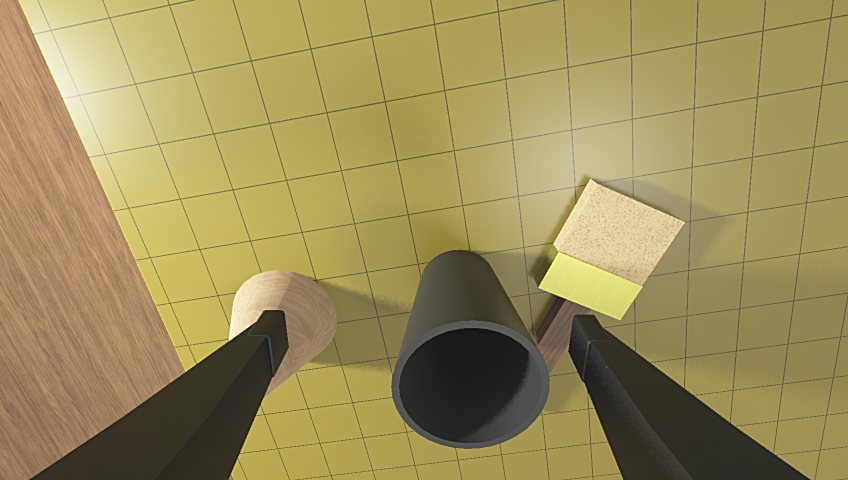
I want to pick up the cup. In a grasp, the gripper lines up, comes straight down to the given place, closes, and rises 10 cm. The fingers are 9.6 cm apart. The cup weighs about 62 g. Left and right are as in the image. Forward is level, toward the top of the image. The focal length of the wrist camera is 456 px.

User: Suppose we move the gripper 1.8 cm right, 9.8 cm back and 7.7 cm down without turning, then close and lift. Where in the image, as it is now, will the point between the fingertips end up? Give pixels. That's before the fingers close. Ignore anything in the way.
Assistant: (460, 404)

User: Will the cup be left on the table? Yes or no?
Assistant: Yes
